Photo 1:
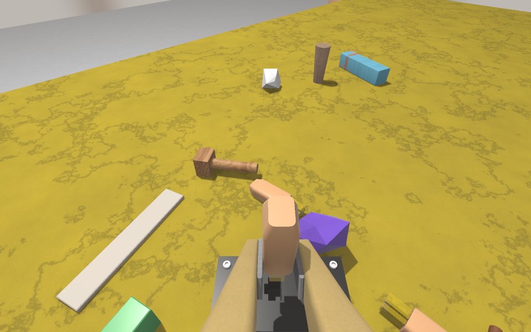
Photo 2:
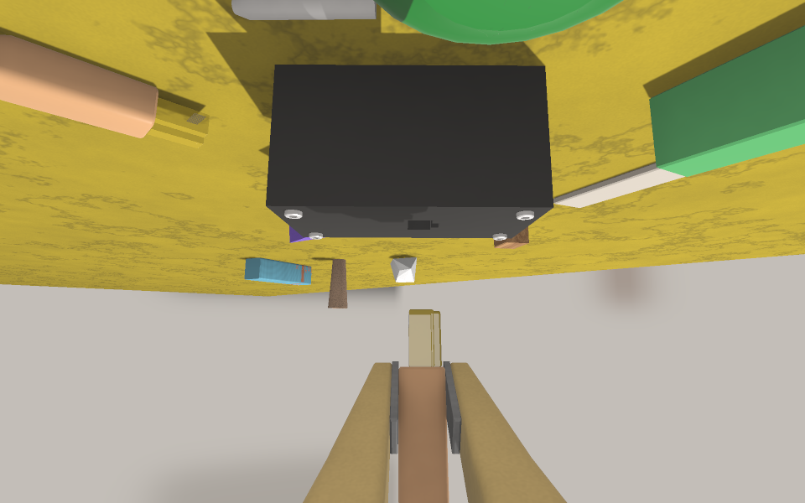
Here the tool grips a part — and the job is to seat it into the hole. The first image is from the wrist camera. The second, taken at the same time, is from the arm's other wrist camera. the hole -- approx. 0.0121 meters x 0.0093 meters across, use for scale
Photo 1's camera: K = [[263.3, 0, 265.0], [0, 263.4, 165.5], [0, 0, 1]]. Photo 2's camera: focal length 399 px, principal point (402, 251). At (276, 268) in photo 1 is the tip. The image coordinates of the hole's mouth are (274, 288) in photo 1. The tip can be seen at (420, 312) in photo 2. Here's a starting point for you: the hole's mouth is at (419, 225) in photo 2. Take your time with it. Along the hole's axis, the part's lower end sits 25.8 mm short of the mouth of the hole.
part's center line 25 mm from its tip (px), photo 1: (278, 246)
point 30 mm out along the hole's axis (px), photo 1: (276, 261)
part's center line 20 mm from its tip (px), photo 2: (421, 386)
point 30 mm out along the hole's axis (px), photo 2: (419, 327)
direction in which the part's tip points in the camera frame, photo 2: [0.00, -0.96, 0.28]
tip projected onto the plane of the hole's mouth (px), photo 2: (420, 224)
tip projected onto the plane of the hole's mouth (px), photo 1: (274, 291)
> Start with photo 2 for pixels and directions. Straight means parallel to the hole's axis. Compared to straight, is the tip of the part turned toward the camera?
No
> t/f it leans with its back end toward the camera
true
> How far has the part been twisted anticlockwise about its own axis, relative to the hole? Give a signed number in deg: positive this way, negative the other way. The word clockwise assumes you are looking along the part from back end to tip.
0
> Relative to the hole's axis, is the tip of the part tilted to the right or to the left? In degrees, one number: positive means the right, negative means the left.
-1
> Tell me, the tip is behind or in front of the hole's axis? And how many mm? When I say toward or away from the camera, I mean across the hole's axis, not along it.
1 mm in front
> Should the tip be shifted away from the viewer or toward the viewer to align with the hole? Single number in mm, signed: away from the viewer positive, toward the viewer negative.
1
